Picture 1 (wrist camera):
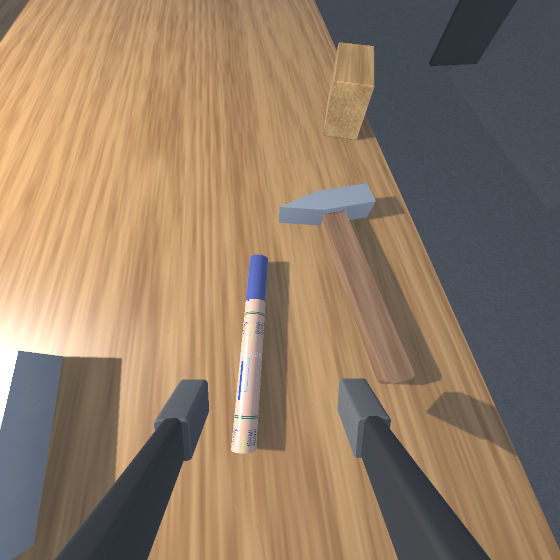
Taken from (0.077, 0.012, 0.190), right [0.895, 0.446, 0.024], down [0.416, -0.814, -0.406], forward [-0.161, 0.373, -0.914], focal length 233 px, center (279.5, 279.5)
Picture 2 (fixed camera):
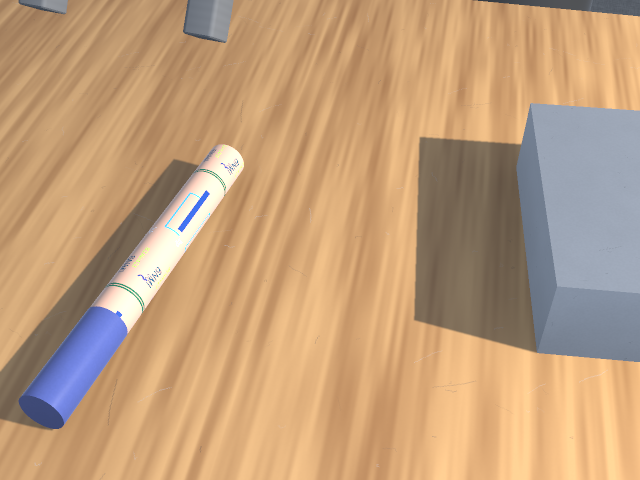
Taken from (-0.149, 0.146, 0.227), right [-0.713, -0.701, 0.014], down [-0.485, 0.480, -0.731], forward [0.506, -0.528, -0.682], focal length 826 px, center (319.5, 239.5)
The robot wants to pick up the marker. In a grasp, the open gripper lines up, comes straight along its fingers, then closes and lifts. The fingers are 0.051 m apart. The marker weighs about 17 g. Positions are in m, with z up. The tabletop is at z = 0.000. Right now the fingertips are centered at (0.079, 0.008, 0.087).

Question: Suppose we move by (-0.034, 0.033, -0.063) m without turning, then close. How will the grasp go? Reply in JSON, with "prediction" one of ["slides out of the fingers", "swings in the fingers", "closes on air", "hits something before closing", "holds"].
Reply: {"prediction": "closes on air"}

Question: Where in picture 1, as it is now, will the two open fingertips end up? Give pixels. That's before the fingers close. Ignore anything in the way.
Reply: (216, 321) and (287, 321)

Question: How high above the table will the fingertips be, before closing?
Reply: 0.024 m
